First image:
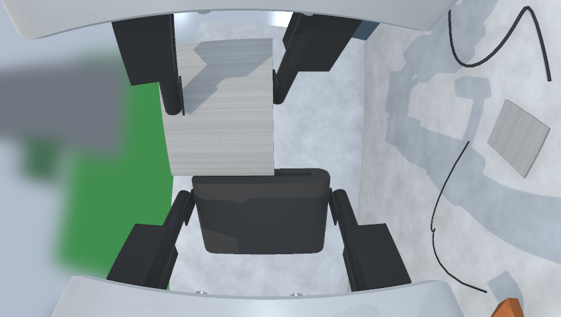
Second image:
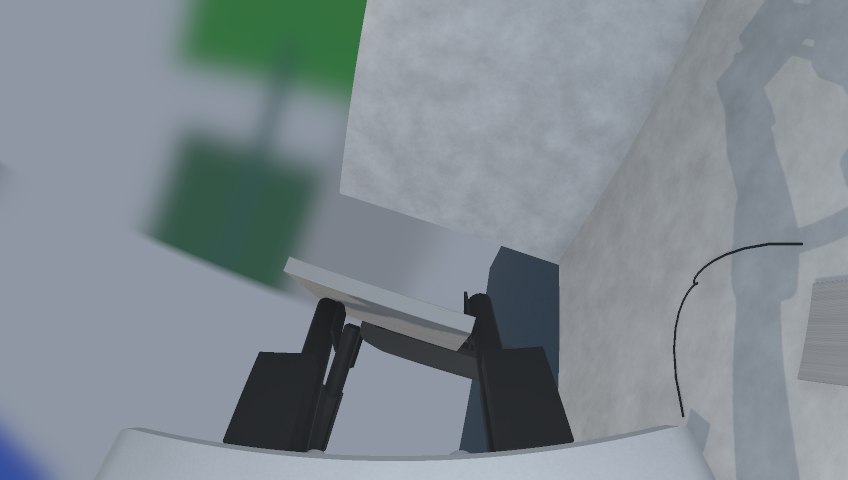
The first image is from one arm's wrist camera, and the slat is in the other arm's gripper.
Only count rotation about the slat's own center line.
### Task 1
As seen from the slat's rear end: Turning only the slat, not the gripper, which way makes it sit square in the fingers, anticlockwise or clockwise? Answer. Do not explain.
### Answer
Anticlockwise

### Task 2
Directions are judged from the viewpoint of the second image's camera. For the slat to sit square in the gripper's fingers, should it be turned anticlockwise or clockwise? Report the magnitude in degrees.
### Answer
Anticlockwise, 20 deg

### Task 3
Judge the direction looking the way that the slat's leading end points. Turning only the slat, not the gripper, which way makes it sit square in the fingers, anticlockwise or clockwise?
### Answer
Anticlockwise
